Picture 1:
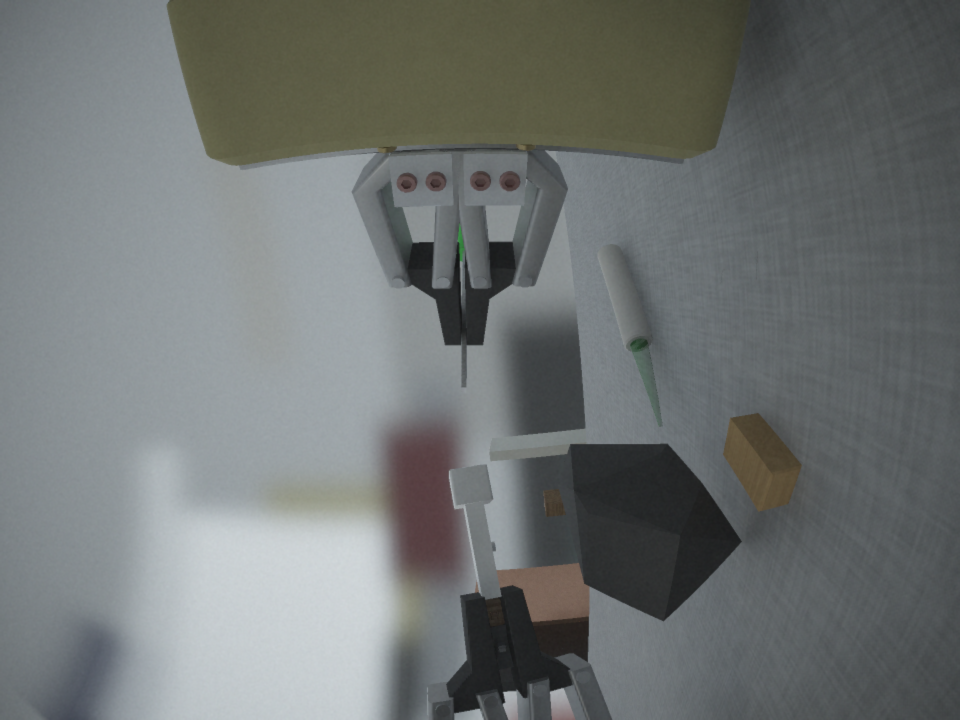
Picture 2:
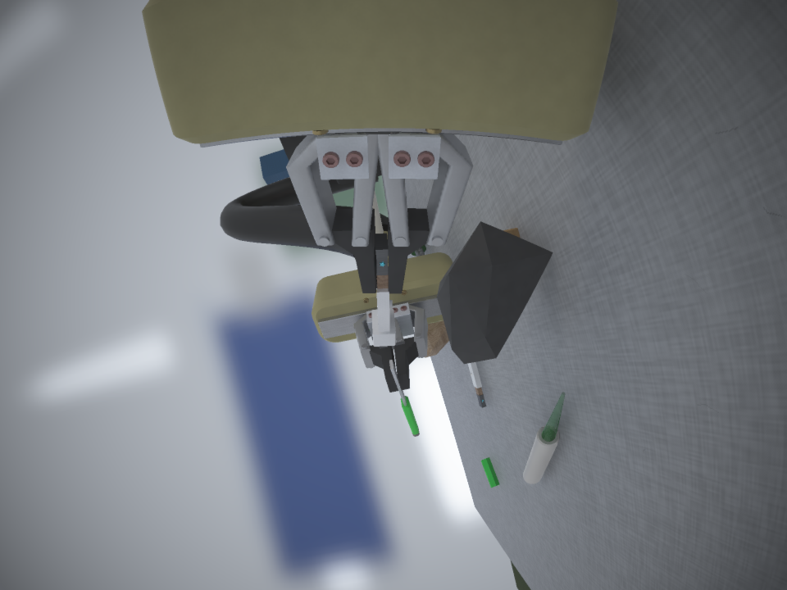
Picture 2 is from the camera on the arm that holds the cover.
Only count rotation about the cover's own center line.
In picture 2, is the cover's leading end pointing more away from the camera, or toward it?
away

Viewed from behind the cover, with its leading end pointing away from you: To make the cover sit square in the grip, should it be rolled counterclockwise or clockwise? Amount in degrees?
clockwise, 4°
